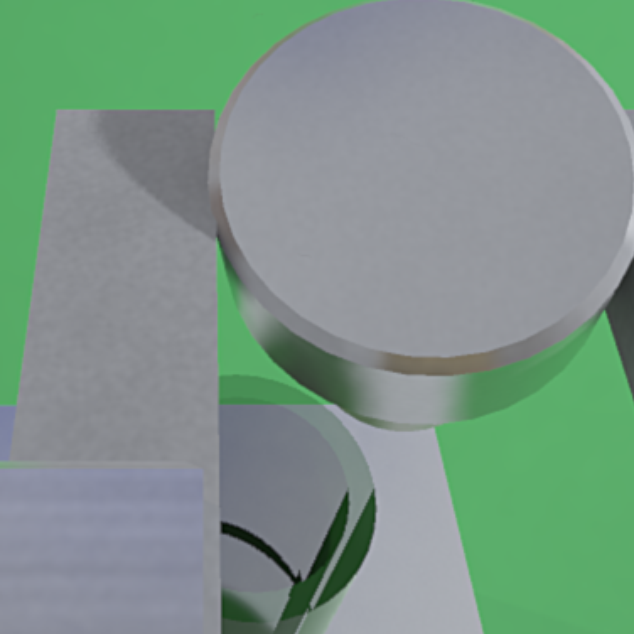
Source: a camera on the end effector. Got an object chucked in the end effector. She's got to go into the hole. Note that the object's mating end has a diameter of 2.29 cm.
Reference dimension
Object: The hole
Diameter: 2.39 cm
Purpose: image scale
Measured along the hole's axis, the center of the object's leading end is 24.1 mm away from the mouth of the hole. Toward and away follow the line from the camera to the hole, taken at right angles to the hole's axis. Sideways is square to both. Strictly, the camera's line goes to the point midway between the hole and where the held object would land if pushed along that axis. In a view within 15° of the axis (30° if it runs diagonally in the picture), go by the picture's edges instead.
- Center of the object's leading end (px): x=399, y=337
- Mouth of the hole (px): x=247, y=488
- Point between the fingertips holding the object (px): x=400, y=155
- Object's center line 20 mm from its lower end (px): x=409, y=260
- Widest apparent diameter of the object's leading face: 193 px
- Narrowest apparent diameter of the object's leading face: 179 px
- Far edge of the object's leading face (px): x=425, y=254
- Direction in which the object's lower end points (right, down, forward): [0.11, 0.49, 0.87]
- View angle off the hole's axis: 27.7°
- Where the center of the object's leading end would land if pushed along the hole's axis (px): x=349, y=449

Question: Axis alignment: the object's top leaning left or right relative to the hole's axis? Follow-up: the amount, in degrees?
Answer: Left, 6.7°

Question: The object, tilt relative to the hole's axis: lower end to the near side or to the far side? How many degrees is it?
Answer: Far side, 18.1°

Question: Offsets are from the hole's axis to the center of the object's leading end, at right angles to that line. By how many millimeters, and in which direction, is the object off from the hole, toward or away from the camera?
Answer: 10 mm away from the camera
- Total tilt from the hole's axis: 19.3°
